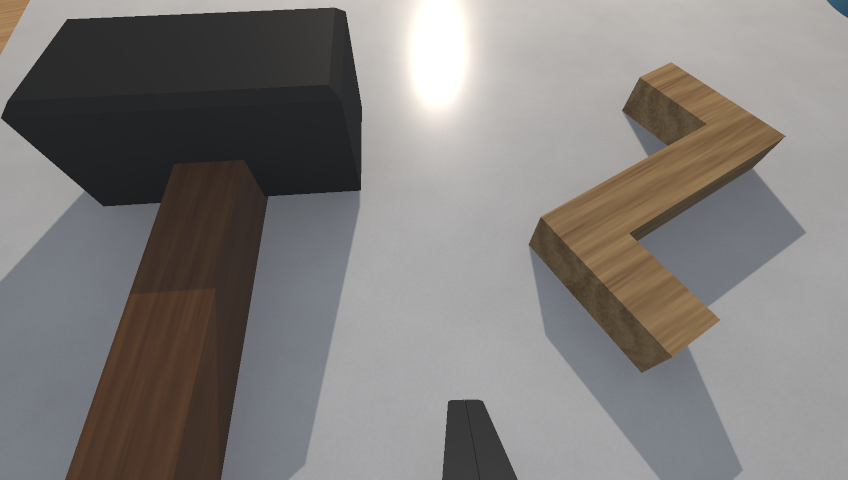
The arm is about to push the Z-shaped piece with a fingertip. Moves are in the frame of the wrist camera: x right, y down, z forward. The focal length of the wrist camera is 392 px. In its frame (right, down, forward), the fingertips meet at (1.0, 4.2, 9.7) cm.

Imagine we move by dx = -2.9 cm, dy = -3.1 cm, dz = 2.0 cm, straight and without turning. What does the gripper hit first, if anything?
Nothing
